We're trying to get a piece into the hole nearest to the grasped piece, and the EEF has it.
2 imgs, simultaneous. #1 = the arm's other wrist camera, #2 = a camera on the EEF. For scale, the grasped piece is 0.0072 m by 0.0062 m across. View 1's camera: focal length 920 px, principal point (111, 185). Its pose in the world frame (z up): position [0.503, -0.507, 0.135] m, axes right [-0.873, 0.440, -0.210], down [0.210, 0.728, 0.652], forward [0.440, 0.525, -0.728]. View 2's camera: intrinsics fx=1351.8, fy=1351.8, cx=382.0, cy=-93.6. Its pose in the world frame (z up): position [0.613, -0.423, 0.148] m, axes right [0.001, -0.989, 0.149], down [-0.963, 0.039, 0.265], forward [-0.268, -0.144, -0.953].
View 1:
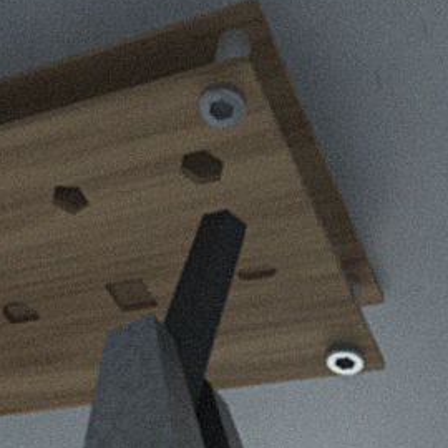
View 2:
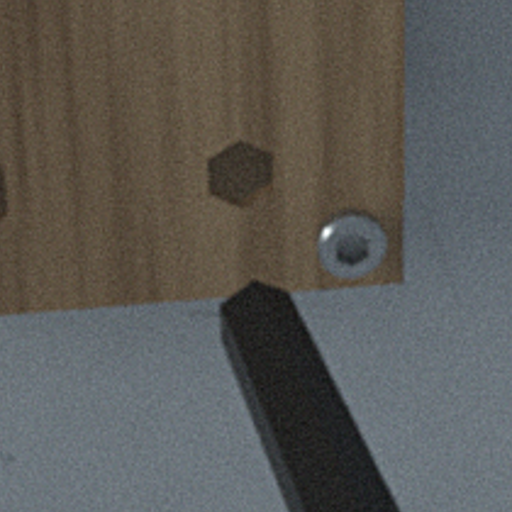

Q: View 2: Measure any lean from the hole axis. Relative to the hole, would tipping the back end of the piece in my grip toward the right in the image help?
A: No
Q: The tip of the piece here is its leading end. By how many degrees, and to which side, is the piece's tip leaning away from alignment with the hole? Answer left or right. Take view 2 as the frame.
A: 10 degrees, left
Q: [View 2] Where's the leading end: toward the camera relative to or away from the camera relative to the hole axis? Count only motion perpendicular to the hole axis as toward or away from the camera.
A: Away
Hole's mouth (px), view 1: (201, 167)
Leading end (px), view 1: (223, 229)
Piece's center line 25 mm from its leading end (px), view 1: (184, 345)
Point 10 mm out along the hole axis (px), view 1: (192, 211)
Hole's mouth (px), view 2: (241, 174)
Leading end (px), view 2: (254, 314)
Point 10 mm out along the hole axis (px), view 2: (246, 224)
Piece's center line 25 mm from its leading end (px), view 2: (338, 502)
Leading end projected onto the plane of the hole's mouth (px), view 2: (245, 227)
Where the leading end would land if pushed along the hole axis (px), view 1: (235, 158)
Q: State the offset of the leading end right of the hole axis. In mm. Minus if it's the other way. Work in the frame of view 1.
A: +4.8
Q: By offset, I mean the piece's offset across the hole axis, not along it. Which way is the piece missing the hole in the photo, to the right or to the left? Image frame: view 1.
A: It's missing it to the right.
